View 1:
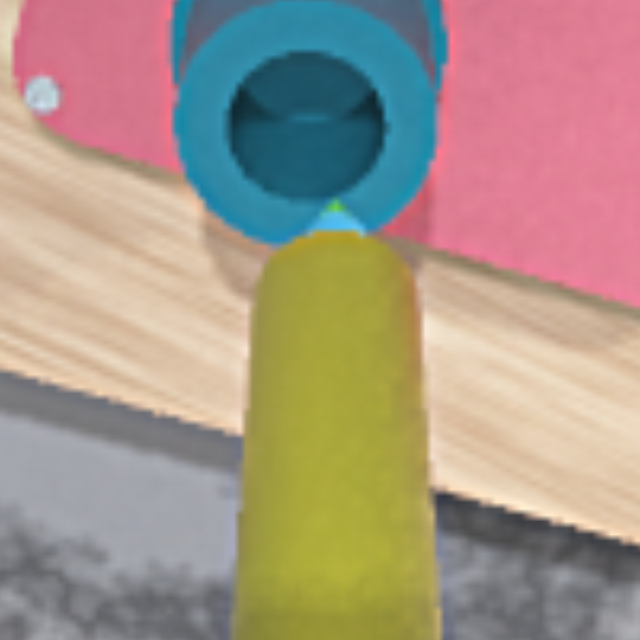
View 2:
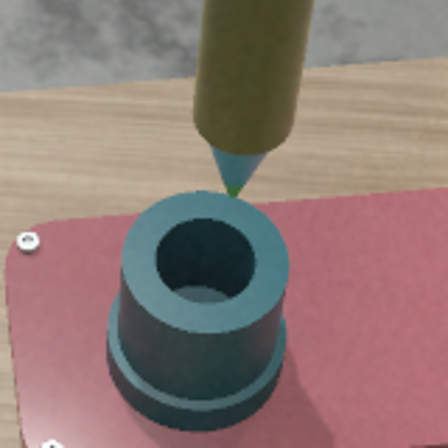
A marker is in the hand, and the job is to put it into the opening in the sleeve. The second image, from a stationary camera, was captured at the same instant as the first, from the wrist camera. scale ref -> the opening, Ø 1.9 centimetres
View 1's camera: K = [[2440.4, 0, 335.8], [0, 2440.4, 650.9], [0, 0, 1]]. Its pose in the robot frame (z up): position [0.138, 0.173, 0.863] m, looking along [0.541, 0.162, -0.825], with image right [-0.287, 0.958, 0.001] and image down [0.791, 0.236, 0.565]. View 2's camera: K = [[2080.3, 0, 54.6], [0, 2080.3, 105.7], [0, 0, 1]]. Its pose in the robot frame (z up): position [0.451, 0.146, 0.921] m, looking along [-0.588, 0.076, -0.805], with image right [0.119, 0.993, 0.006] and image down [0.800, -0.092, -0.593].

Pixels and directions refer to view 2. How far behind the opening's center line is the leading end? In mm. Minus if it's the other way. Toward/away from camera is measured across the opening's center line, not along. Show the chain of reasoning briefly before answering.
View 2: leading end at (232, 193), opening at (205, 260)
View 1: leading end at (335, 209), opening at (306, 128)
Let g be the gap along the axis, d the offset away from view 2's camera, and s the offset to the right in view 2
s ≈ 3.4 mm
In view 2 it looks 12.5 mm out along the axis: 0.54 g + 0.84 d - 0.01 s = 12.5
In view 1 it looks 8.8 mm out along the axis: 0.38 g - 0.8 d + 0.47 s = 8.8
Solving: g = 21.4 mm, d = 1.2 mm
Answer: 1.2
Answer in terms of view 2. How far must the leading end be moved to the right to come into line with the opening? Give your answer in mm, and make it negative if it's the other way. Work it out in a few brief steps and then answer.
Leading end at (232, 193), opening at (205, 260)
Gap along the axis ≈ 21.6 mm
Pushed straight in, it lands at (224, 257)
Its miss has a component of 18.1 px to the right
Scale that way ≈ 5.32 px/mm
Offset = 18.1 / 5.32 = 3.4 mm
Answer: -3.4
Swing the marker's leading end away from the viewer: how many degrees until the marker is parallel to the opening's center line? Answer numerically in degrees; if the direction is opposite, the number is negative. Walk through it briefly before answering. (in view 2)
If it were straight, the marker would be seen about 34° from end-on
It's seen about 34° from end-on
Its rear end leans 34 - 34 = 0°
Answer: 0
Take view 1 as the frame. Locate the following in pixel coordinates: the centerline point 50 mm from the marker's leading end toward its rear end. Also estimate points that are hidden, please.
(335, 428)
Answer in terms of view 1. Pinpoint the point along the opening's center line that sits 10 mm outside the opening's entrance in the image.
(305, 161)
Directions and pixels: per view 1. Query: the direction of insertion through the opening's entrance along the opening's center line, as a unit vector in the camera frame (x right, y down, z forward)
[0.00, -0.56, 0.83]
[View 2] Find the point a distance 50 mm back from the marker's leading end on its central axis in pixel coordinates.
(256, 19)
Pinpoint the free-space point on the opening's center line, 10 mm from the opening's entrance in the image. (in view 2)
(209, 231)
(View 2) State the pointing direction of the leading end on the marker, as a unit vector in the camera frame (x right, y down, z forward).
[-0.01, 0.59, 0.80]
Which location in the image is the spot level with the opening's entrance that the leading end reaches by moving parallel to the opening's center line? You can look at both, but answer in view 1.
(335, 134)
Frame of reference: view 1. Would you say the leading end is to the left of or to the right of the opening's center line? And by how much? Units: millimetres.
Right, 3.5 mm
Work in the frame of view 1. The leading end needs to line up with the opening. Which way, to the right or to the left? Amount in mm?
Left, 3.5 mm
